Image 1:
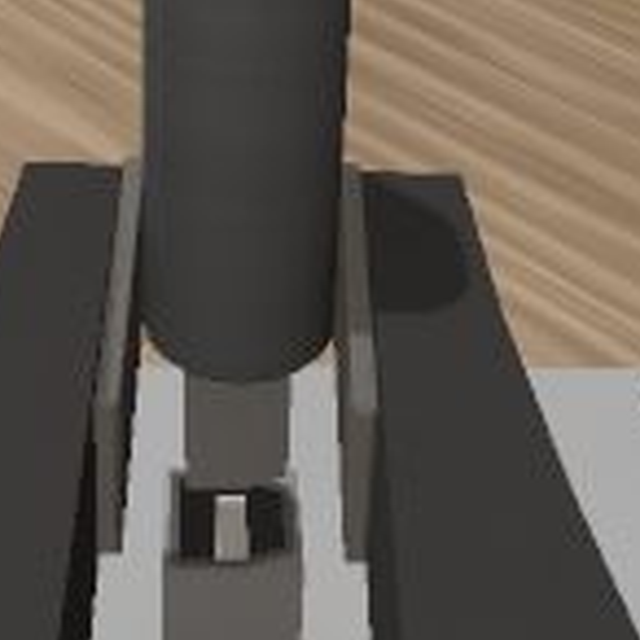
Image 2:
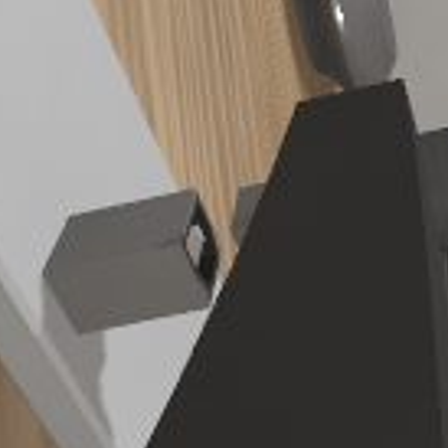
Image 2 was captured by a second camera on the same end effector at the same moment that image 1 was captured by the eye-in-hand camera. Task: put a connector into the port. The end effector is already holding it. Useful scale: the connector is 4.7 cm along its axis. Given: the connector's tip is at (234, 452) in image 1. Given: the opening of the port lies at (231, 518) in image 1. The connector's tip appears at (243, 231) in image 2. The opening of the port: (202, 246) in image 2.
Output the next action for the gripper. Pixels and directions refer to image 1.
Move the connector 2 mm towards the camera. Then push it straight in.
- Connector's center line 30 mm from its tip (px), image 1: (243, 101)
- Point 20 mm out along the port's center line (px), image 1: (237, 298)
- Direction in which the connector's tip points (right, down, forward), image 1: [0.00, 0.88, 0.47]
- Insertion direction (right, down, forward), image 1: [0.00, 0.88, 0.47]
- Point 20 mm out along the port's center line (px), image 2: (362, 213)
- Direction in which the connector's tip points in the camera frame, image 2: [-0.97, 0.22, 0.11]
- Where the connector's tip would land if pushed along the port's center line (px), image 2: (205, 239)
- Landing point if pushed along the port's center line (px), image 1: (233, 503)
